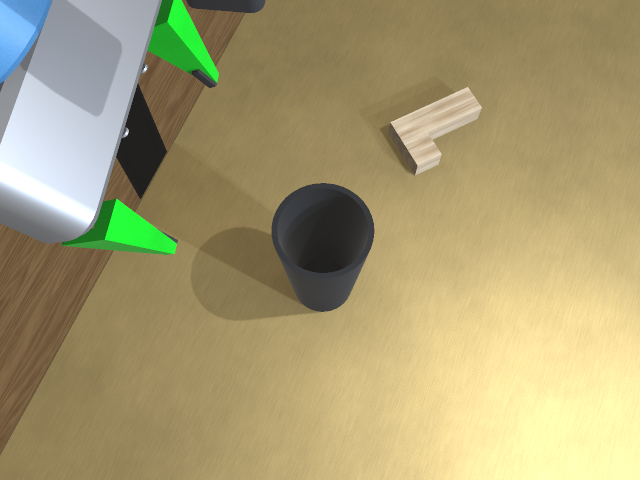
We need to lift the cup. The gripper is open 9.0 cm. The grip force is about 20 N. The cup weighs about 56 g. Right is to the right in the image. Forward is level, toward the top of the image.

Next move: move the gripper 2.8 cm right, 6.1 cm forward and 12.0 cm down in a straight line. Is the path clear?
Yes.
